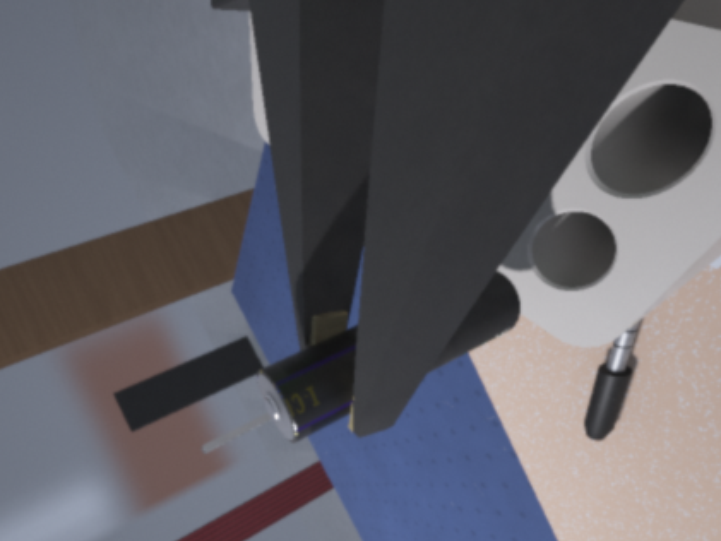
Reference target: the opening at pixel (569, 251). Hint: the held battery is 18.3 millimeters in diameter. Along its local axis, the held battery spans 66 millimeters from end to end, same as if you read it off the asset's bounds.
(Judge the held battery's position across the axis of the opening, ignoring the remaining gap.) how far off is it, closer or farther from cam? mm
farther, 13.5 mm

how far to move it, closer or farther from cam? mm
closer, 13.5 mm

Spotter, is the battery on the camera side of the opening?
No

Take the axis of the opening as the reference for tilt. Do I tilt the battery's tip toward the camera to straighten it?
No.

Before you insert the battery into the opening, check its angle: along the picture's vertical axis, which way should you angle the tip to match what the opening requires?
Up

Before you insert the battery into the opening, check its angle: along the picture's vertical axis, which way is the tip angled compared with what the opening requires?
Down

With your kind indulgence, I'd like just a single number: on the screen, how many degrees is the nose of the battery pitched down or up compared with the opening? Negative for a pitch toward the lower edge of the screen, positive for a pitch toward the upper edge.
-4.9°
